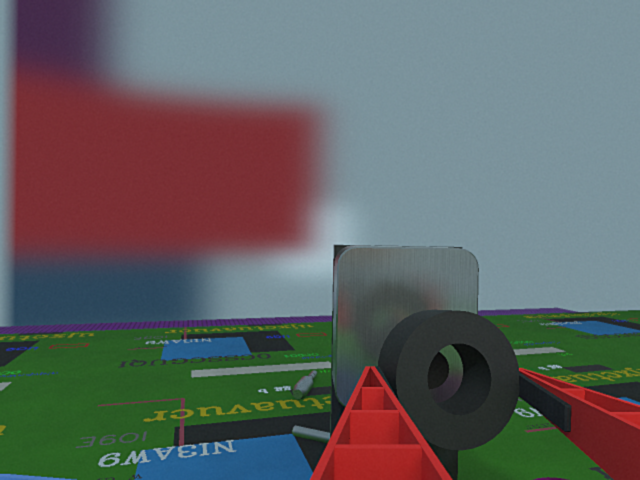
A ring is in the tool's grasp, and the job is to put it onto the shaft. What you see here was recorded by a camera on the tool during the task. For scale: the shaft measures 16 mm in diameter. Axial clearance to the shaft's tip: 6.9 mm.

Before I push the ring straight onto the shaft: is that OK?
Not yet. Swing the ring's rear end 10.0° to the left and 8.4° toward the bottom of the picture, pivoting on its leading end. Then push it straight on.
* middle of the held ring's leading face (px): (434, 370)
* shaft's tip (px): (429, 369)
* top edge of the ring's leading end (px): (430, 309)
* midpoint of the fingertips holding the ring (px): (443, 377)
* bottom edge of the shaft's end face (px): (429, 389)
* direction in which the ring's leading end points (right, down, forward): [-0.20, 0.14, 0.97]
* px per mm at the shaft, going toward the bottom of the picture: 2.5
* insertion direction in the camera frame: [-0.03, -0.01, 1.00]
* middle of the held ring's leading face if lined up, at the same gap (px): (434, 374)
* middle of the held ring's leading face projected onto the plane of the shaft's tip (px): (429, 365)
